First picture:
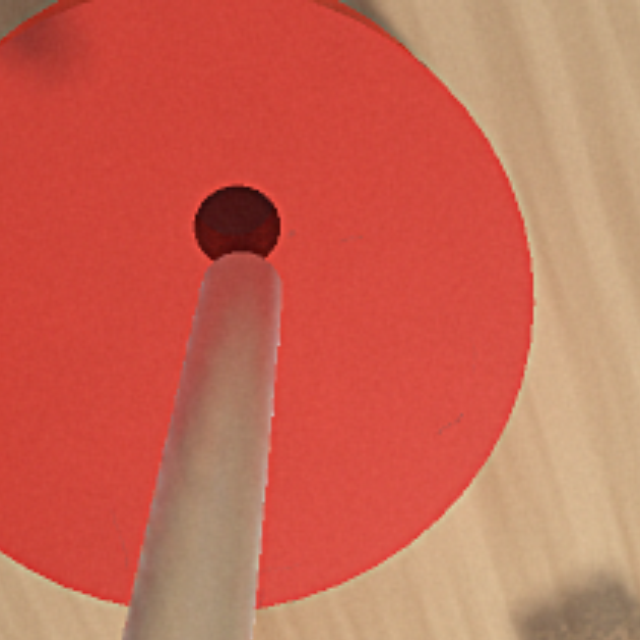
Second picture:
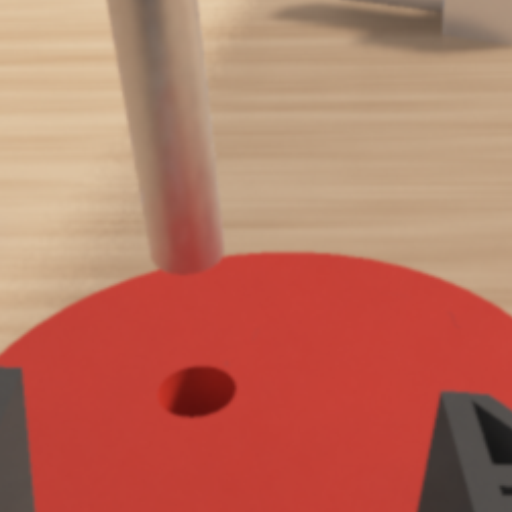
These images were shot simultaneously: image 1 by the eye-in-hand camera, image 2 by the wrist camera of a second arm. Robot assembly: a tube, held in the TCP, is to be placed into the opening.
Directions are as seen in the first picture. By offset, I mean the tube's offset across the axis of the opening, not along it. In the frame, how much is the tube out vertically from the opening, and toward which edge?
2 mm, toward the bottom edge
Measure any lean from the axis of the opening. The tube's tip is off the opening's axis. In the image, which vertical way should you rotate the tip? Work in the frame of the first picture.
Down
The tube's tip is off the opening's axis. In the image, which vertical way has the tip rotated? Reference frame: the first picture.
Up
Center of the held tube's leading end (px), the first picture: (241, 290)
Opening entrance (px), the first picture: (237, 226)
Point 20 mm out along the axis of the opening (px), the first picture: (242, 267)
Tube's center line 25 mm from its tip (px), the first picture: (228, 374)
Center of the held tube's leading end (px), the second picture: (187, 250)
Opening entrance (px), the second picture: (196, 391)
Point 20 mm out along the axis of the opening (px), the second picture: (177, 266)
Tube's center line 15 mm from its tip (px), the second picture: (172, 142)
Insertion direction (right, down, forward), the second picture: [0.07, 0.75, 0.65]
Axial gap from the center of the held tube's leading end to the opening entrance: 23 mm
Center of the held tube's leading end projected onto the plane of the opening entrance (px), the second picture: (208, 395)
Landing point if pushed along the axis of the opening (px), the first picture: (236, 241)
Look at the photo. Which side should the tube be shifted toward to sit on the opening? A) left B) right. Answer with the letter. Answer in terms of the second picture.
A
